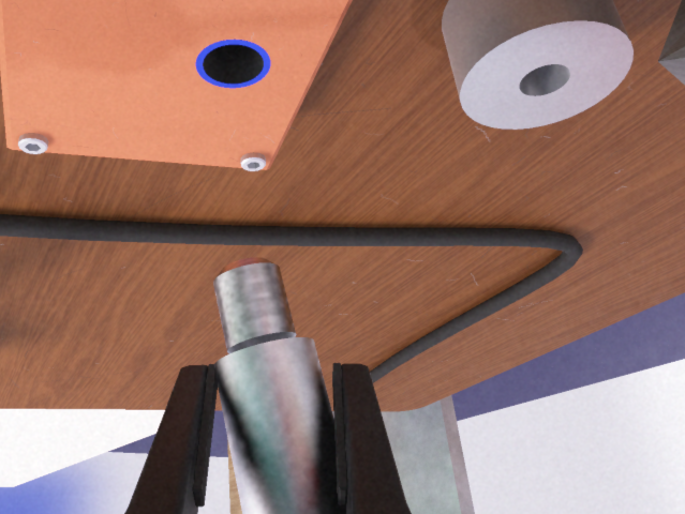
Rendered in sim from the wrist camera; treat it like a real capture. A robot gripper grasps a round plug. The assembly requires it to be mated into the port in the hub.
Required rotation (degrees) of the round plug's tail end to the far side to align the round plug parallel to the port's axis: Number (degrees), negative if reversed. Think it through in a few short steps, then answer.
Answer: If it were straight, the round plug would be seen about 66° from end-on
It's seen about 72° from end-on
Its tail end leans 72 - 66 = 6° to the far side, so its tip points to the near side
Answer: -6

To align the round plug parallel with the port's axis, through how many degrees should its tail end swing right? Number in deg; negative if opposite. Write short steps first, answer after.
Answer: Tip at [244, 266]
30 mm back along its center line: [289, 465]
If it were straight, that would be at [255, 469]
The difference has a component of 34.7 px right
At about 7.29 px/mm, that's 34.7 / 7.29 = 4.8 mm
Its tail end leans asin(4.8 / 30) = 9° that way, so its tip points left
Answer: -9

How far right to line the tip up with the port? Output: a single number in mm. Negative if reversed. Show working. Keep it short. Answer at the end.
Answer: Tip at [244, 266], port at [233, 64]
Gap along the axis ≈ 40.9 mm
Pushed straight in, it lands at [233, 64]
Its miss has a component of 0.0 px right
Scale that way ≈ 5.39 px/mm
Offset = 0.0 / 5.39 = 0.0 mm
Answer: 0.0

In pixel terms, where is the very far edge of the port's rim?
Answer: [234, 83]

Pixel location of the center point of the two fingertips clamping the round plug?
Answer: [275, 371]

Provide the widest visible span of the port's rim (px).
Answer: 61 px

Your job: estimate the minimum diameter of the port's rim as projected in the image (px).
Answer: 39 px

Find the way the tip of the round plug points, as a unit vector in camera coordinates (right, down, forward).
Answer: [-0.25, -0.88, 0.40]

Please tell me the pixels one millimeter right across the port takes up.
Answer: 5.4

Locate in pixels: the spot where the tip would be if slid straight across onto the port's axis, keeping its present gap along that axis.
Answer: [244, 266]
